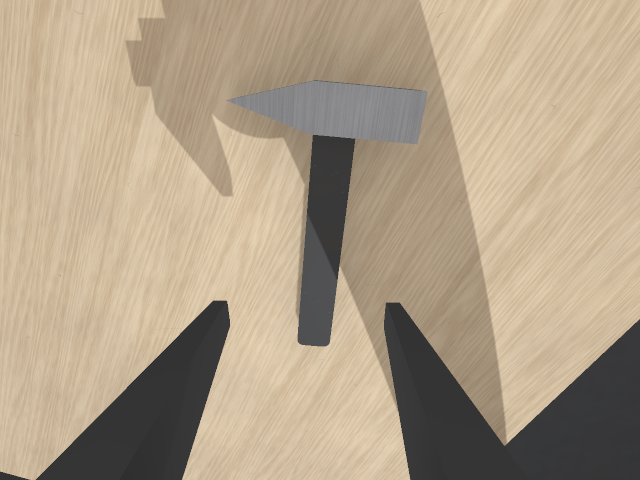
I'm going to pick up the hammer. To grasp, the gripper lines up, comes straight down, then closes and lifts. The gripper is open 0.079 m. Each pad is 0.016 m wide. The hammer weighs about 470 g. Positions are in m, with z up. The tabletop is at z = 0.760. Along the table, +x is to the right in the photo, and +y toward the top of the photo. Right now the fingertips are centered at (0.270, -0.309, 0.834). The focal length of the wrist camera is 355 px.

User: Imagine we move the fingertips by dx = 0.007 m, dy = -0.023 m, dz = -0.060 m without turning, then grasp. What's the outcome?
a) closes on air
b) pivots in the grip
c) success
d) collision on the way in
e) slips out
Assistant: b

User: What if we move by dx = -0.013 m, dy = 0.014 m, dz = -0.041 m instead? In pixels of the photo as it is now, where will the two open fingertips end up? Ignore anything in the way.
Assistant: (221, 251) and (353, 252)

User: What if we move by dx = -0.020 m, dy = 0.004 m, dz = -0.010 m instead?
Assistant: (195, 293) and (344, 295)

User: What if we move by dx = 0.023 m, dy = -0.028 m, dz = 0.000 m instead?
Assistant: (276, 355) and (423, 357)

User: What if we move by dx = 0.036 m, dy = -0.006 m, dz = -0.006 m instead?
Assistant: (300, 314) and (450, 316)

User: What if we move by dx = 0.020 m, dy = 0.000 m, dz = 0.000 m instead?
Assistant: (268, 313) and (424, 314)

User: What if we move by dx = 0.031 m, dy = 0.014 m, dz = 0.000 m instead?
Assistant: (287, 288) and (450, 290)

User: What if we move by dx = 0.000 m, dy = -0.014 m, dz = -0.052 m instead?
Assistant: (251, 281) and (371, 282)

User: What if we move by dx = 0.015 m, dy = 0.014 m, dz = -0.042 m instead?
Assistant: (269, 250) and (402, 251)
